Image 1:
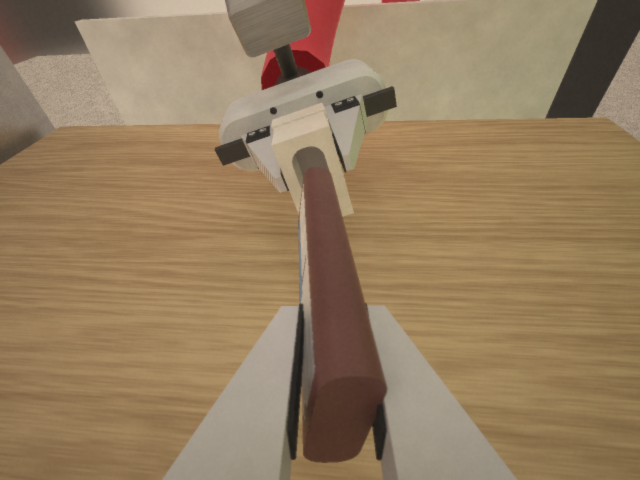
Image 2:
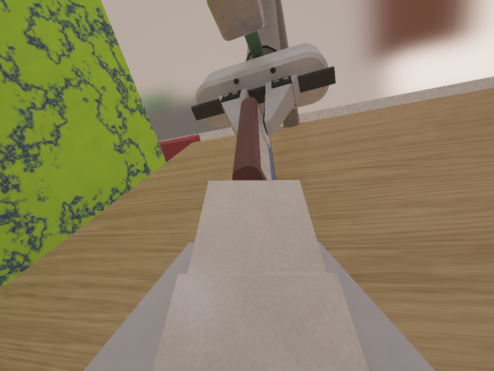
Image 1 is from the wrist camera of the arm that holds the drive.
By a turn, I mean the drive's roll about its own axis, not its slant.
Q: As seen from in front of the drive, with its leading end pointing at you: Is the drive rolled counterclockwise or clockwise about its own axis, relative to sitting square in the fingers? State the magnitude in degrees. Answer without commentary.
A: 9° counterclockwise

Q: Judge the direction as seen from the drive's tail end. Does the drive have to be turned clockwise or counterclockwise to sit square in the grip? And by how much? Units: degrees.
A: 9° counterclockwise

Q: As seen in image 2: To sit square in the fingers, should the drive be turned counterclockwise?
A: No
